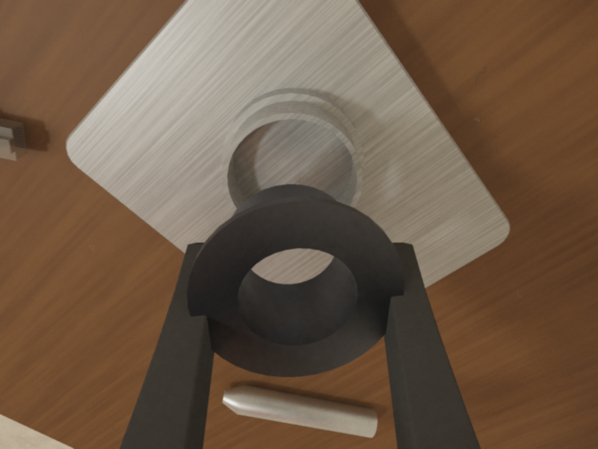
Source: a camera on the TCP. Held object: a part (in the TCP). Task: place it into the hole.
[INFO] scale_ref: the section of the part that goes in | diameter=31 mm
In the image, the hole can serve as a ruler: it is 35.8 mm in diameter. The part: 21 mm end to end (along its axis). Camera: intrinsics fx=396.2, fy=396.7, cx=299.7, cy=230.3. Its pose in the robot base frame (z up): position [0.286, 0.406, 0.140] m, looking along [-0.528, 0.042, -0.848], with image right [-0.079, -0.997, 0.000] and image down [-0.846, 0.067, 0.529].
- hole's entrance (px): (292, 183)
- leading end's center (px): (289, 244)
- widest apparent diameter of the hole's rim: 129 px
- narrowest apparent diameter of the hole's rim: 118 px
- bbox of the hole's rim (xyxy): [227, 119, 356, 237]
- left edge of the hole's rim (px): (227, 180)
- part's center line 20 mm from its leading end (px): (297, 295)
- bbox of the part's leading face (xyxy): [225, 184, 353, 295]
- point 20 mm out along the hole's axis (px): (290, 220)
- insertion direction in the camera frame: [0.00, -0.53, 0.85]
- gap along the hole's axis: 20.8 mm
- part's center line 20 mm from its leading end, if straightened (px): (287, 301)
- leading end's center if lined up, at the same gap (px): (290, 222)
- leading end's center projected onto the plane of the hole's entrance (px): (291, 203)

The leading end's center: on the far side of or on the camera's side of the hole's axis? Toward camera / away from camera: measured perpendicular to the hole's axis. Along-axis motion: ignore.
far side

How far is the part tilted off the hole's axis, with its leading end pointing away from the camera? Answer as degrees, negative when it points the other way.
4

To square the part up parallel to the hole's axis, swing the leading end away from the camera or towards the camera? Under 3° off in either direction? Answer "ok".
towards

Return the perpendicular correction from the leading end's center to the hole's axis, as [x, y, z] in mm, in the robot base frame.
[6.2, -0.7, 0.0]

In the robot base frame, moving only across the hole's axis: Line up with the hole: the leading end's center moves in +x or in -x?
+x

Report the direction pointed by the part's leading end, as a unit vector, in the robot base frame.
[-0.05, 0.10, -0.99]

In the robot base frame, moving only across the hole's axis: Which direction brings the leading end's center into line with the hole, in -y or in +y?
-y

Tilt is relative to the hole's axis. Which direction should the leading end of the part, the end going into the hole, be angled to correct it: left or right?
right

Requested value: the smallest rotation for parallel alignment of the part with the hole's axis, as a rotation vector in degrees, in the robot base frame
[-6, -3, 0]
